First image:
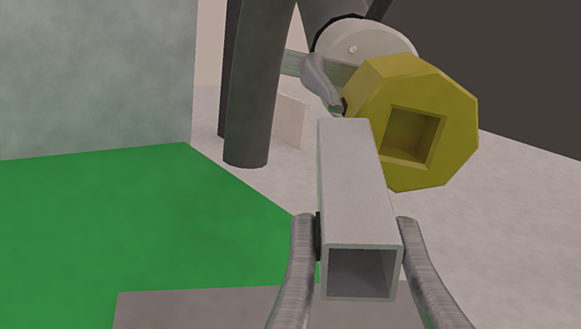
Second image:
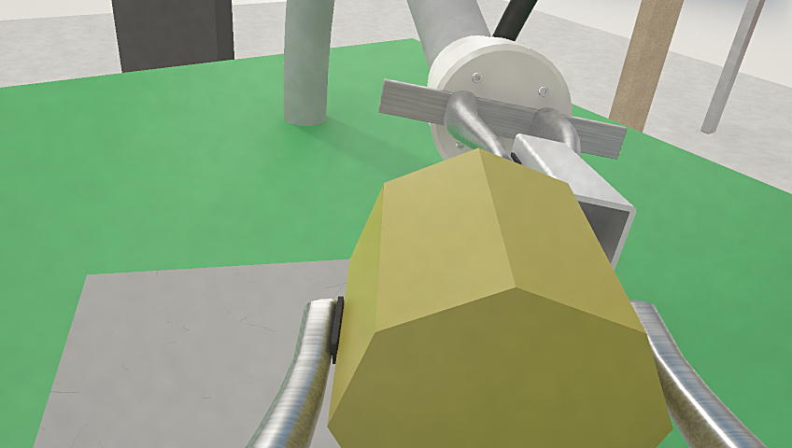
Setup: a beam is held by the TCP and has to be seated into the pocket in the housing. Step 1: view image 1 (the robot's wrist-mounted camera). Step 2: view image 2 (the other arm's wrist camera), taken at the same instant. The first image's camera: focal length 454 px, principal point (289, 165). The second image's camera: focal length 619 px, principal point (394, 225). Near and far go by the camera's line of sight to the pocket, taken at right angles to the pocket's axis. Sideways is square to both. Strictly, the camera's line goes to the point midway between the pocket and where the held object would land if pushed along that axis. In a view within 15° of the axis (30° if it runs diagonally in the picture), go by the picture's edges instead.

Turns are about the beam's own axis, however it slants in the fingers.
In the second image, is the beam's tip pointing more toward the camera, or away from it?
toward
